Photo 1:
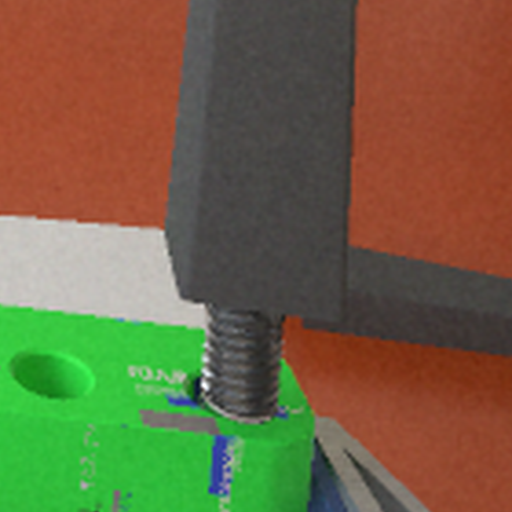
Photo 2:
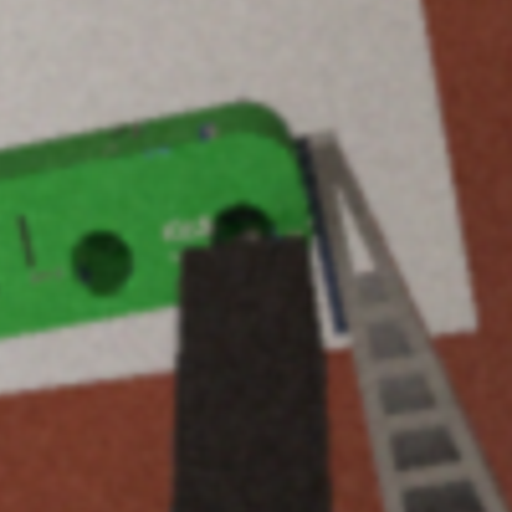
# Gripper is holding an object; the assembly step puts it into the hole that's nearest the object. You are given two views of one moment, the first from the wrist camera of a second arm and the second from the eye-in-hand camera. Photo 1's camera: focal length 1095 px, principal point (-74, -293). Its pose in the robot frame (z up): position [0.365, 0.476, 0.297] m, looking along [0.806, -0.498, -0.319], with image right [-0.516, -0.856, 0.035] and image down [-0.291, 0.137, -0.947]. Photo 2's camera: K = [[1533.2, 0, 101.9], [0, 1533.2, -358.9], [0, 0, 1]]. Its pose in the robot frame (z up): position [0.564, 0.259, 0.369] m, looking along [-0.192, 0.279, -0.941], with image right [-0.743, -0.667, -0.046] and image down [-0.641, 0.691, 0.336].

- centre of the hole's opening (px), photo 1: (226, 394)
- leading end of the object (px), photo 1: (238, 402)
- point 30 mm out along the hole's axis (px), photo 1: (248, 169)
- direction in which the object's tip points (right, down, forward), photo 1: [-0.08, 1.00, -0.02]
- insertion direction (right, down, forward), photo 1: [-0.10, 0.99, -0.02]
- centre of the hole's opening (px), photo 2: (243, 235)
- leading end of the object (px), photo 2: (252, 261)
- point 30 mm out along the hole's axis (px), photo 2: (247, 314)
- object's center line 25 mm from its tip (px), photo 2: (252, 330)
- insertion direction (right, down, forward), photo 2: [0.08, 0.01, 1.00]
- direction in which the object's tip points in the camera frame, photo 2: [0.10, 0.00, 1.00]
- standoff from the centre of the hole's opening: 1 mm
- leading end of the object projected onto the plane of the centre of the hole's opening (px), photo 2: (251, 258)
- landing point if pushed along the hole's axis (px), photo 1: (237, 412)
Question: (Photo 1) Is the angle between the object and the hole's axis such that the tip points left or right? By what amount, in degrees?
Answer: 1° right
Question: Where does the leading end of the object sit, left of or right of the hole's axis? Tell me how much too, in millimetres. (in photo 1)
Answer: 2 mm right
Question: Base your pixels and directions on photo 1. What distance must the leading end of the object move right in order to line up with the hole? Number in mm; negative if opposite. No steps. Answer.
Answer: -2
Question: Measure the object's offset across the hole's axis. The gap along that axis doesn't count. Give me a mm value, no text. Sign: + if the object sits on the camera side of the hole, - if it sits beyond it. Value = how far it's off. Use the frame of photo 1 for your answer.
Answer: 4
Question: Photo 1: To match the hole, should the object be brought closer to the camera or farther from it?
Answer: Farther
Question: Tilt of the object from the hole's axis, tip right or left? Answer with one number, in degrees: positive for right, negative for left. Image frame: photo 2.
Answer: 1
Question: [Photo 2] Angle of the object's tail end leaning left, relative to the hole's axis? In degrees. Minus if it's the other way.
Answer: 1
